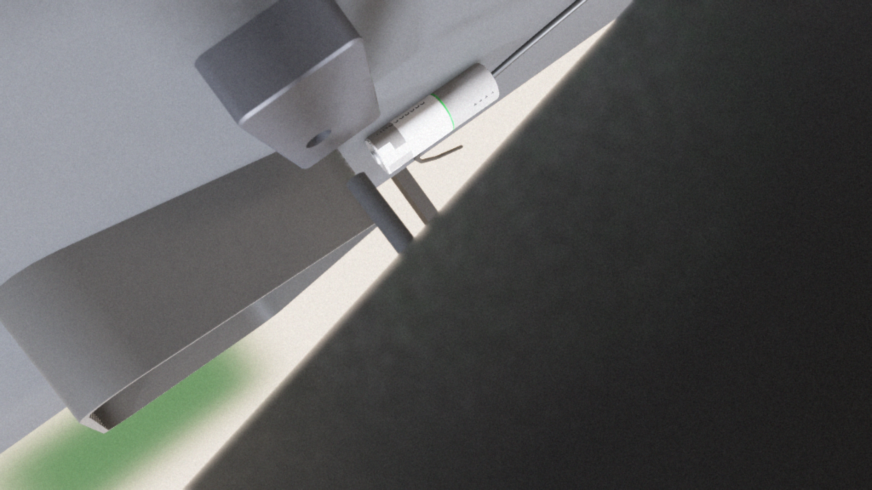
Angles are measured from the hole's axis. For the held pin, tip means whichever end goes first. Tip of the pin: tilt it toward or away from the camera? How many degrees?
Toward, 9°
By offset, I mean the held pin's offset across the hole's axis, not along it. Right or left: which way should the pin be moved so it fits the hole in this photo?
left
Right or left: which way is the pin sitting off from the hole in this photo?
right
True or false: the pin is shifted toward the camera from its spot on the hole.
False
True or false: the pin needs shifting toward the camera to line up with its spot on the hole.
True
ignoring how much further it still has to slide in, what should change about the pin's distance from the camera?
make it closer
